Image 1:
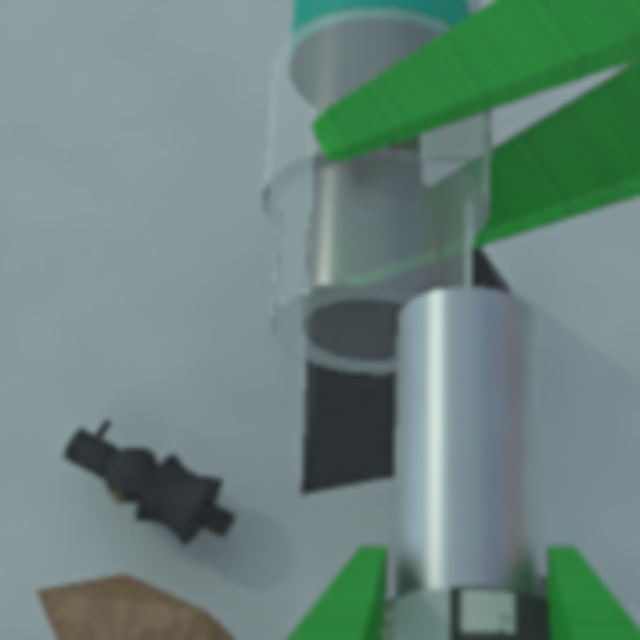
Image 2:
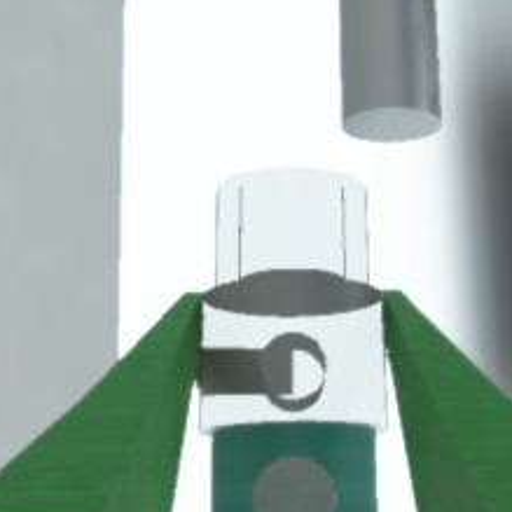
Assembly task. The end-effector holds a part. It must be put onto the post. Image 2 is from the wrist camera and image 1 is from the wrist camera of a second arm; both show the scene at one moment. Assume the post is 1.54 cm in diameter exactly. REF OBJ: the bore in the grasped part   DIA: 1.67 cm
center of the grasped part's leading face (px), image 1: (370, 330)
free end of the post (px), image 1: (467, 320)
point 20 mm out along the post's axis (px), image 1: (467, 169)
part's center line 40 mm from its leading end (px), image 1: (383, 61)
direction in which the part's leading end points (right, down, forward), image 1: [-0.02, 0.89, -0.45]
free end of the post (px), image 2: (391, 126)
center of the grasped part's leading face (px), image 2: (291, 190)
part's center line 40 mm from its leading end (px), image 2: (293, 447)
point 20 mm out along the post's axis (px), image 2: (395, 254)
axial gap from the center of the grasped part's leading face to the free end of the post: 6.5 mm
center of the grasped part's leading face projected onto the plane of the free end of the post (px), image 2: (291, 152)
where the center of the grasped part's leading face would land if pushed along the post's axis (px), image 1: (369, 378)
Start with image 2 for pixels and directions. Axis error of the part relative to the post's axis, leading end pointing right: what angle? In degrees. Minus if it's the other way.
0
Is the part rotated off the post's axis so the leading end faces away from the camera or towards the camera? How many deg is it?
away, 1°
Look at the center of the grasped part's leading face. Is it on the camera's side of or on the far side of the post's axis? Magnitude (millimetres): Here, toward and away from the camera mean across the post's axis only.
far side, 11.1 mm
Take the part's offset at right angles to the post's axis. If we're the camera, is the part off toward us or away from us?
away from us
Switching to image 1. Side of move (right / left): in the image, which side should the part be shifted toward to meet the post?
Right
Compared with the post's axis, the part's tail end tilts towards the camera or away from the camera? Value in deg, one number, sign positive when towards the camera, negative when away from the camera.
0
